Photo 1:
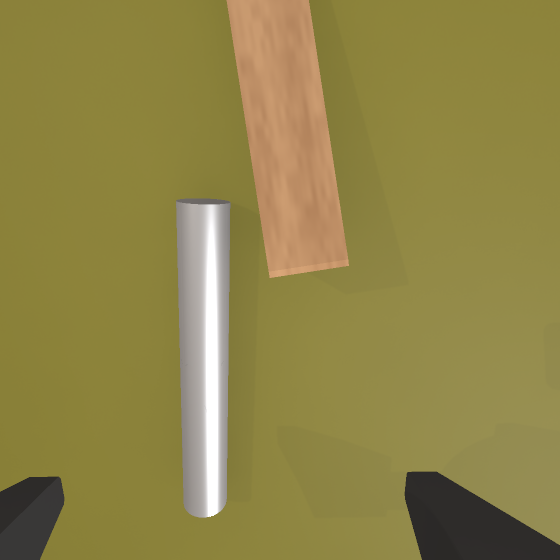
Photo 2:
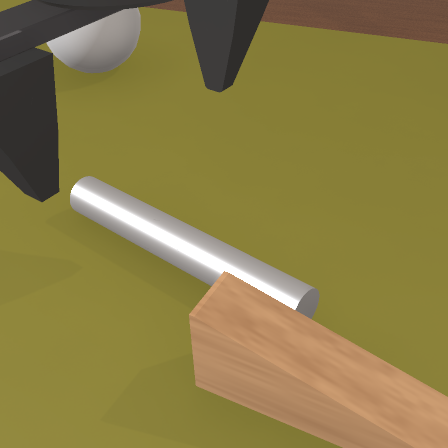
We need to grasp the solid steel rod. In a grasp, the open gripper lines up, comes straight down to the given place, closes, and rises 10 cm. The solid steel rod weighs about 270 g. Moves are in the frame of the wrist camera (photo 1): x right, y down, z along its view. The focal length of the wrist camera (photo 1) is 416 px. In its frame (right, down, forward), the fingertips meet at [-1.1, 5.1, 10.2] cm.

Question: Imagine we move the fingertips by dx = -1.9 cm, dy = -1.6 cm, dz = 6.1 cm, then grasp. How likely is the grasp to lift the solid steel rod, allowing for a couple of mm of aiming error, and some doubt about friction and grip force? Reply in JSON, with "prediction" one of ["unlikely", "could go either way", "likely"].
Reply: {"prediction": "could go either way"}
